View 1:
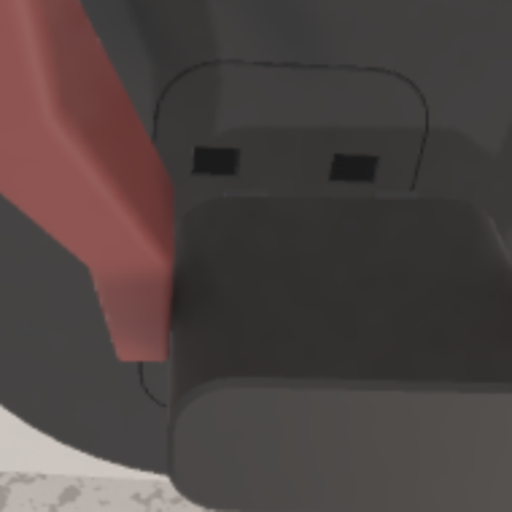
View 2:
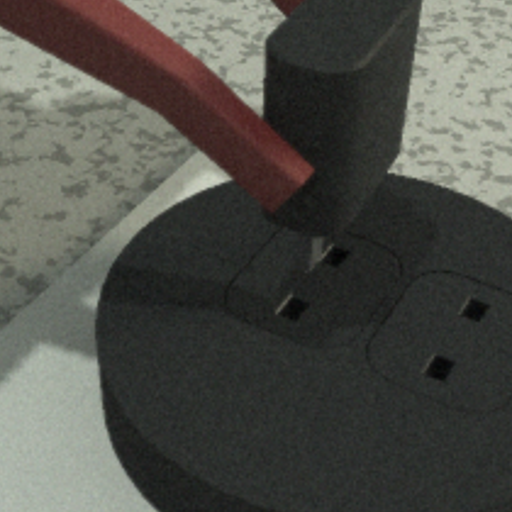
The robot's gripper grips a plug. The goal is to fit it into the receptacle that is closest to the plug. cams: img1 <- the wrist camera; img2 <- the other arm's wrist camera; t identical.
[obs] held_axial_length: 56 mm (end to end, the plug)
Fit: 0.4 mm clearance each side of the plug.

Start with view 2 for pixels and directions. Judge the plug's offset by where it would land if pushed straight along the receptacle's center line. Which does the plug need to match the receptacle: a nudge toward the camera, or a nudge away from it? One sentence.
It needs a nudge toward the camera.
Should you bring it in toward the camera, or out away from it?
In toward the camera
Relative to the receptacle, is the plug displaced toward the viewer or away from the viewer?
Away from the viewer
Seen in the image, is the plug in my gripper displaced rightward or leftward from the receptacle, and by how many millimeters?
Rightward, 1.7 mm
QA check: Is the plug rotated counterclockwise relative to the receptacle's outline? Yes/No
Yes
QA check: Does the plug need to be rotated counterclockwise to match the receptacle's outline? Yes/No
No
